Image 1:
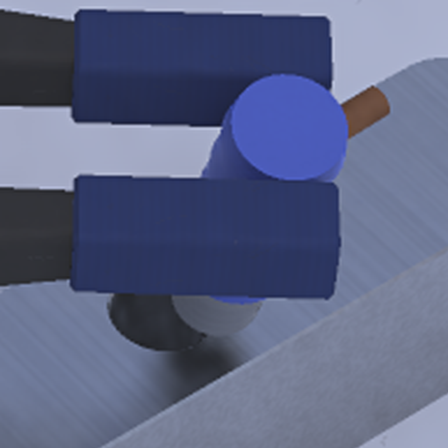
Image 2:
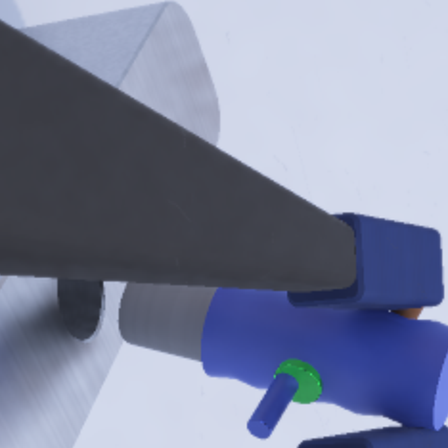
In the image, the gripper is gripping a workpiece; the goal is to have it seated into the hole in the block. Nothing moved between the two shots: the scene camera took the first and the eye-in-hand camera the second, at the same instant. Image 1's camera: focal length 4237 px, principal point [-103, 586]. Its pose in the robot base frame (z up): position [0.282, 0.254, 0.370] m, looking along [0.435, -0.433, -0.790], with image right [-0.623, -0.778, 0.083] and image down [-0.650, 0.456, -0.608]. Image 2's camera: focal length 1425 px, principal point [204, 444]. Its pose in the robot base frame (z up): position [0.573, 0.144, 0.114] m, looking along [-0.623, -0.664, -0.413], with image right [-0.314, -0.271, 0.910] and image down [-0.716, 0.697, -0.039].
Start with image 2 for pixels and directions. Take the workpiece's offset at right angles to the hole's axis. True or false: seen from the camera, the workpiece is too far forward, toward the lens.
False
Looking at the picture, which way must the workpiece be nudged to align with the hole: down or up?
Up
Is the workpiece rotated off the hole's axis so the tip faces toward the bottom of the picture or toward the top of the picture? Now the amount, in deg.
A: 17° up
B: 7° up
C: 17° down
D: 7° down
A
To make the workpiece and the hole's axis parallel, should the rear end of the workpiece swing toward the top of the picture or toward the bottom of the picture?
up
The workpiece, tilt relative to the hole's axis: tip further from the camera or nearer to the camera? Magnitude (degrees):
1° nearer
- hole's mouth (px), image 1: [161, 310]
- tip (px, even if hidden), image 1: [215, 296]
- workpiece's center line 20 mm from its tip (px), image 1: [250, 215]
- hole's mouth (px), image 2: [81, 294]
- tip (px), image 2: [135, 305]
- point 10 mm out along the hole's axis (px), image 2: [155, 287]
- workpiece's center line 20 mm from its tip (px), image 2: [285, 341]
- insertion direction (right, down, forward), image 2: [-0.91, 0.04, 0.41]
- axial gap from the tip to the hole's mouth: 4.6 mm
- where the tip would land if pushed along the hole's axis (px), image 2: [102, 308]
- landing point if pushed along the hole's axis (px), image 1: [209, 324]
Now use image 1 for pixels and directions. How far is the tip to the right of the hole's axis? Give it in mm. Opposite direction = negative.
5.3
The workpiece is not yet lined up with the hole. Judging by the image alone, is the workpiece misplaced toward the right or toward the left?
Toward the right
